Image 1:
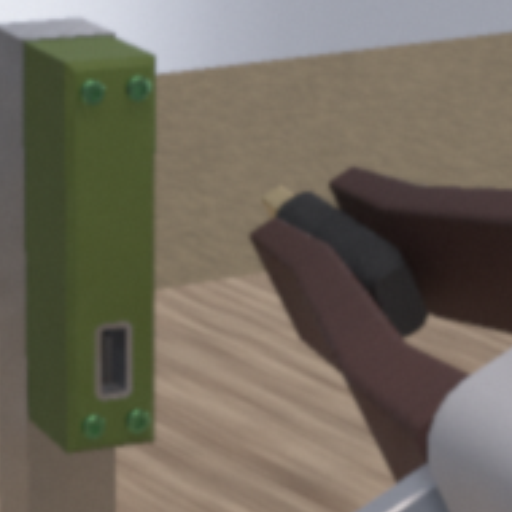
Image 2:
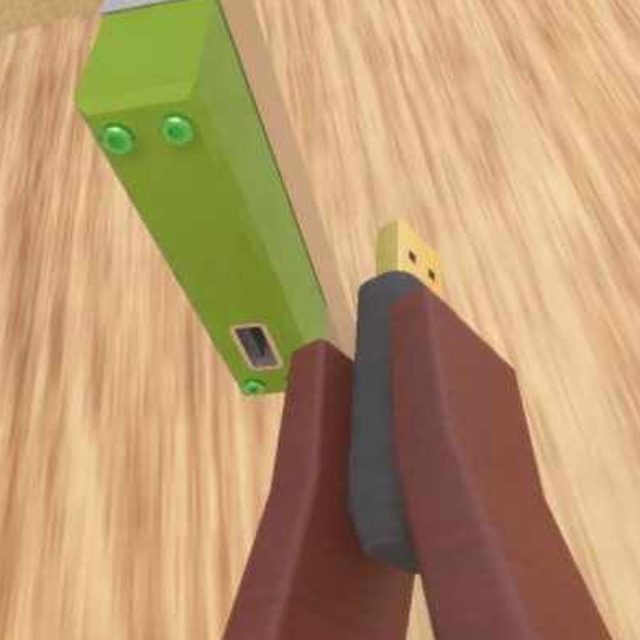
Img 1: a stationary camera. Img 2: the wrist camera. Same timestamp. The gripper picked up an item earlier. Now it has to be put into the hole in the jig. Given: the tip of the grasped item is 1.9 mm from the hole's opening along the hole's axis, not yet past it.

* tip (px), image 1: x=282, y=217
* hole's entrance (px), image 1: x=113, y=360
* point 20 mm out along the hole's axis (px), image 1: x=154, y=392
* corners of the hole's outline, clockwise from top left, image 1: x=100, y=329, x=127, y=326, x=126, y=391, x=100, y=395
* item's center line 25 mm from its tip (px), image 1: x=337, y=257
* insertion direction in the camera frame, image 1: [-0.36, -0.30, 0.89]
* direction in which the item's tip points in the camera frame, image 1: [-0.32, -0.35, 0.88]
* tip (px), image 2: x=410, y=243
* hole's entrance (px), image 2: x=257, y=347
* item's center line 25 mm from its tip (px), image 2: x=409, y=377
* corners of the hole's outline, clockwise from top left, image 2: x=233, y=328, x=260, y=325, x=279, y=364, x=254, y=367
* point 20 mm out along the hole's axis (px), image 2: x=247, y=436
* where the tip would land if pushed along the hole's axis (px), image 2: x=409, y=235
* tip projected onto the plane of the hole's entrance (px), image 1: x=278, y=215
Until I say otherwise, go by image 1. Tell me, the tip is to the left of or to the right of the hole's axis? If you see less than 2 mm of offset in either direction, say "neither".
right
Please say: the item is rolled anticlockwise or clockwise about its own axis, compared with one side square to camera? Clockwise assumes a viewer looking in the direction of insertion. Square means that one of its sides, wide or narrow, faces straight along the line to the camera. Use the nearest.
clockwise
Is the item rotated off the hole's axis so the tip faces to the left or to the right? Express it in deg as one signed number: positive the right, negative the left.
2
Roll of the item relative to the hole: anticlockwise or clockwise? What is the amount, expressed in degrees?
27 degrees anticlockwise
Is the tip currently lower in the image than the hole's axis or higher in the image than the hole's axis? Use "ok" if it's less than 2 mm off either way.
higher
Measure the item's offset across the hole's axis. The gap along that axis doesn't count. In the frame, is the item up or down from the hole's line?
It's up from the line in the frame.
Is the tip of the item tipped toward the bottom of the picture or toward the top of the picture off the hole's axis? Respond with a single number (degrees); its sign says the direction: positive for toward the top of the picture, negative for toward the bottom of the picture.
3
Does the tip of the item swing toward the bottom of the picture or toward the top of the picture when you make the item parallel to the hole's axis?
down
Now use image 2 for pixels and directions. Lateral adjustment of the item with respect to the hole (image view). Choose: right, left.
Left
